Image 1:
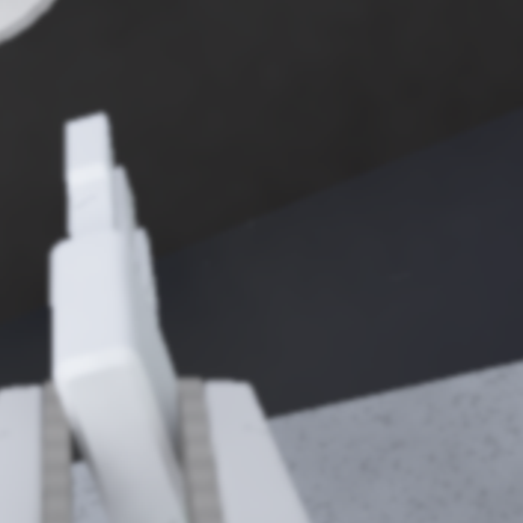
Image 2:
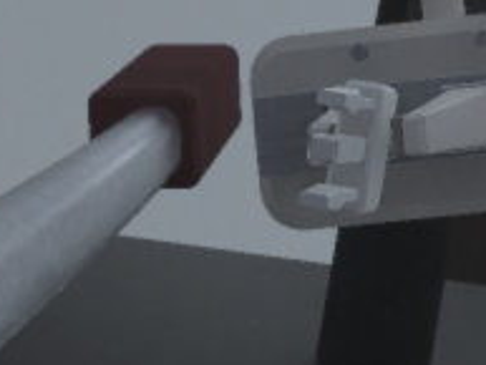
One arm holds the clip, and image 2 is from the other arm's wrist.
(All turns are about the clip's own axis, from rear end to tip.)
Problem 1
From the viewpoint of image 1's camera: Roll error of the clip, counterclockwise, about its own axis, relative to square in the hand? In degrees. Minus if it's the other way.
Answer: 15
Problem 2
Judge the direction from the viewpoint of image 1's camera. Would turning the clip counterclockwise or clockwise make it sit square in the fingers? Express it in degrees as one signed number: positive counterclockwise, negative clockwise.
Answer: -15
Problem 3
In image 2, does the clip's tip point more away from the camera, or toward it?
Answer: Toward
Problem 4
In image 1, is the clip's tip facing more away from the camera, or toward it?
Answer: Away
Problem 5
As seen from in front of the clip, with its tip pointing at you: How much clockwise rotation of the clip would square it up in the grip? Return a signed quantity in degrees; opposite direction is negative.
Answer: -15
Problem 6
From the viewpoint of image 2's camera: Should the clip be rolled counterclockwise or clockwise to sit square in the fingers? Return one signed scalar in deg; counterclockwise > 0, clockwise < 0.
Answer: 15
